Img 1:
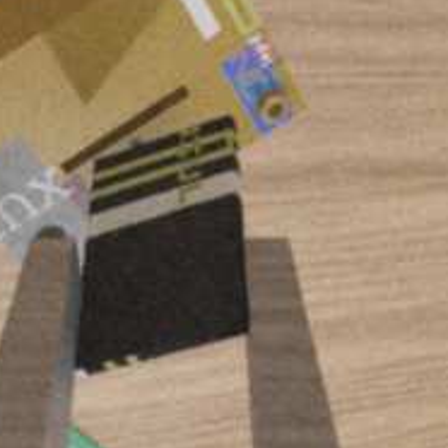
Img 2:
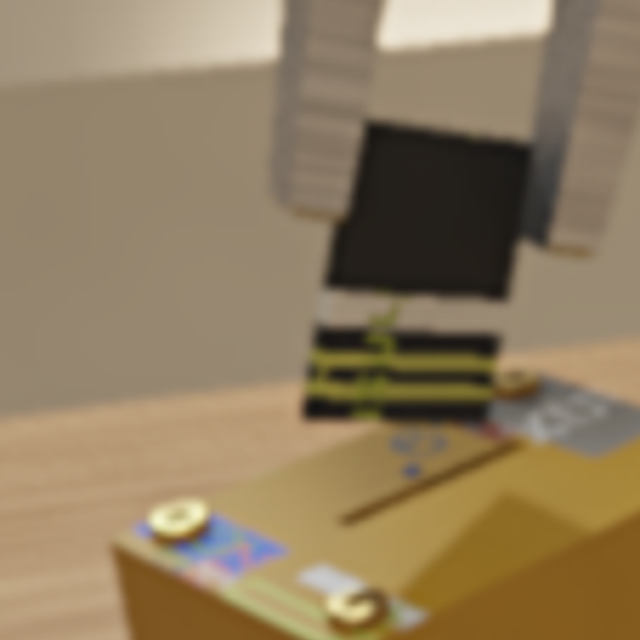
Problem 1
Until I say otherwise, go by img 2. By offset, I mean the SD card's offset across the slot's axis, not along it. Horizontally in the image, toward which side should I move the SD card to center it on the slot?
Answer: The right.

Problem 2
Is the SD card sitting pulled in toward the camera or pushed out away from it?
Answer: Pulled in toward the camera, 5 mm.

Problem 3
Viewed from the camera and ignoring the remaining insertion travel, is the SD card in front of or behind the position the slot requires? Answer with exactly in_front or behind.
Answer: in_front

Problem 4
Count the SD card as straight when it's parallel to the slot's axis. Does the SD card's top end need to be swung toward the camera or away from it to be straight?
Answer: The top end needs to be swung toward the camera.

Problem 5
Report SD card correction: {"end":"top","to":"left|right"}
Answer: {"end":"top","to":"left"}
